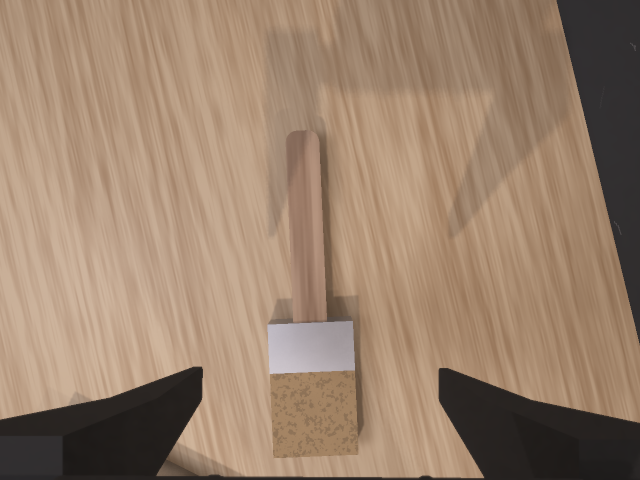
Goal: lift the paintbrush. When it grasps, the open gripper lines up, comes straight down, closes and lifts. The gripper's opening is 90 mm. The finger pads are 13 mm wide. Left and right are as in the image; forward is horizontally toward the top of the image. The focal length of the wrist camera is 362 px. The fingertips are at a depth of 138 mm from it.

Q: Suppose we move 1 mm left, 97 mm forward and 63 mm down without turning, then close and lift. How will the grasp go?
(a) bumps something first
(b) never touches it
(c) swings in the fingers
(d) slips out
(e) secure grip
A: e

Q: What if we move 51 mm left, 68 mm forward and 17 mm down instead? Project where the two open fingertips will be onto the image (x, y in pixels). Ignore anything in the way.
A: (97, 208) and (306, 209)

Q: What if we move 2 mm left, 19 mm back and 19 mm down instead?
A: (211, 407) and (418, 409)

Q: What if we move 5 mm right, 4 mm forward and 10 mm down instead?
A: (222, 364) and (442, 365)

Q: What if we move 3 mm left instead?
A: (194, 382) and (429, 383)
